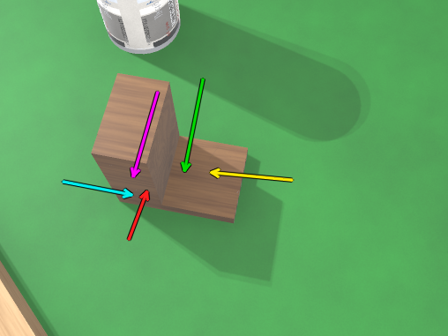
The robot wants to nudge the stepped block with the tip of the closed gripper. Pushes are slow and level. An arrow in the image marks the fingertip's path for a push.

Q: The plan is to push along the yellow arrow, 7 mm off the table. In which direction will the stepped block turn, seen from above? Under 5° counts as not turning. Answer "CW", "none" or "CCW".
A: none

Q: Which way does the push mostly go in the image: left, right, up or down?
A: left

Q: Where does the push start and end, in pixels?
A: From (291, 180) to (211, 172)
